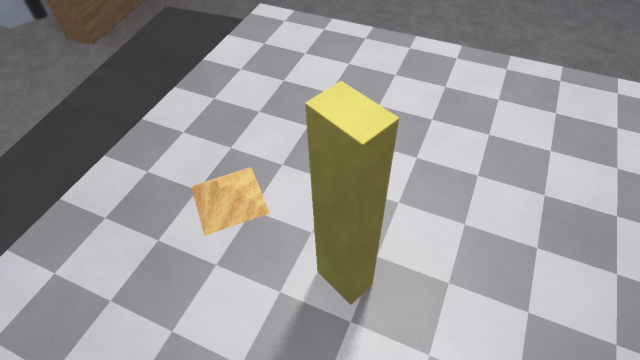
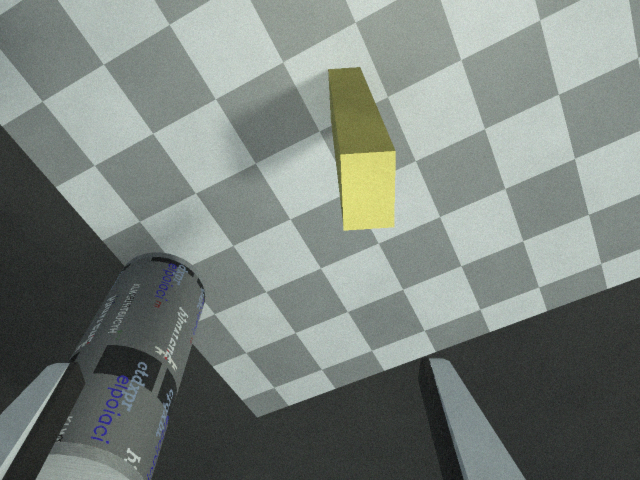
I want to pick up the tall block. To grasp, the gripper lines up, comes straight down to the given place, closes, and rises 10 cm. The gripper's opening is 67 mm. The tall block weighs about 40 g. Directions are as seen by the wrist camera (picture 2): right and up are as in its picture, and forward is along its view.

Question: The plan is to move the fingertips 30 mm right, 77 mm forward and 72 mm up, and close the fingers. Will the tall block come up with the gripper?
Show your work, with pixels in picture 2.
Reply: Open fingertips: (272, 113) and (457, 112)
Their height above the table: 71 mm
Way in: clear.
The fingers overlap it by 43 mm from their tips.
Width at the pads: 15 mm
Once gripped, the pads press on it head-on.
Weight: about 40 g
Center of mass: (353, 130), 11 mm horizontally from the middle of where it's gripped
The pads can hold that.
Answer: Yes

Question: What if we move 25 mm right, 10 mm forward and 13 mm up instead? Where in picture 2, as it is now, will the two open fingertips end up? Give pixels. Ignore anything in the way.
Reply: (219, 301) and (521, 297)

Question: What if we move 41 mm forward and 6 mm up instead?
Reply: (153, 310) and (389, 308)
